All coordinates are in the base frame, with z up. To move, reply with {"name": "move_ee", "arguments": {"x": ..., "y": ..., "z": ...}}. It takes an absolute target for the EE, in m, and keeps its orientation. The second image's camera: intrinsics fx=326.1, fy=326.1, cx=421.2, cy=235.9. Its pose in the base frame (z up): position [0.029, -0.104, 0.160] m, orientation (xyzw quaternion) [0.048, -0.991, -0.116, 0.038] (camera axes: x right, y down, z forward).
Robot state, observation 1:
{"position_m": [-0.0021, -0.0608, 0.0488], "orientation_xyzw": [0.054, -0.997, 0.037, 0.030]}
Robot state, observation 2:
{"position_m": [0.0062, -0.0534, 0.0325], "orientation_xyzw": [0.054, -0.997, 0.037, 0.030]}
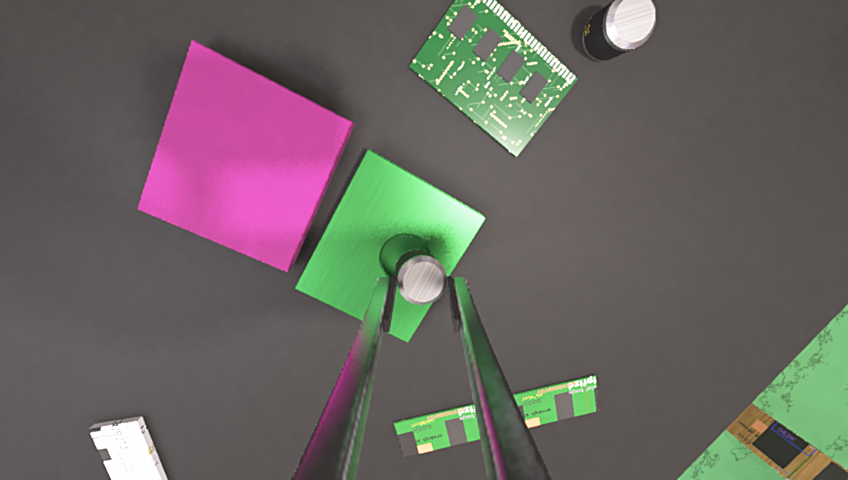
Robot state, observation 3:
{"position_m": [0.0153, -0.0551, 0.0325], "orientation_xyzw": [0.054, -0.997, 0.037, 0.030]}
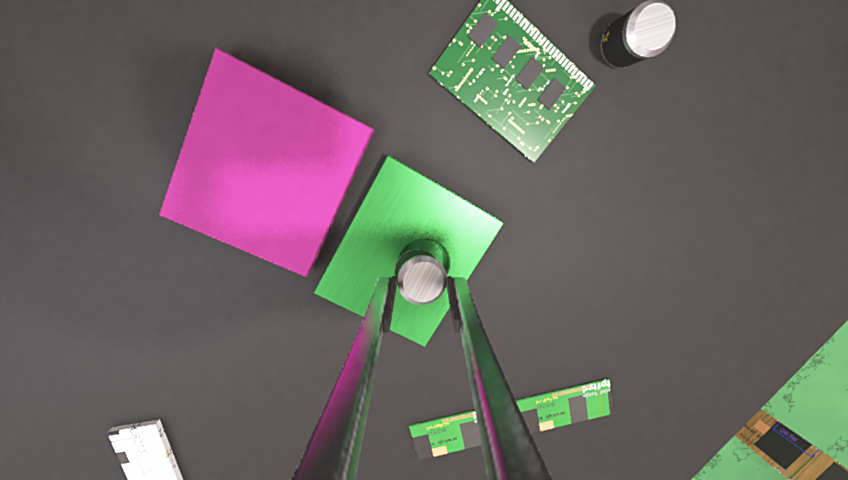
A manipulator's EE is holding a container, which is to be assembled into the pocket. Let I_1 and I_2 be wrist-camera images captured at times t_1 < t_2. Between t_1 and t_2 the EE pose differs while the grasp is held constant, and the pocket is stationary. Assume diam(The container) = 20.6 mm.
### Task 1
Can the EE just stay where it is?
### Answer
{"name": "move_ee", "arguments": {"x": 0.0153, "y": -0.0551, "z": 0.0325}}
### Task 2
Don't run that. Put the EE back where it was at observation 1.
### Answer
{"name": "move_ee", "arguments": {"x": -0.0021, "y": -0.0608, "z": 0.0488}}
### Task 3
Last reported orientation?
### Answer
[0.054, -0.997, 0.037, 0.030]
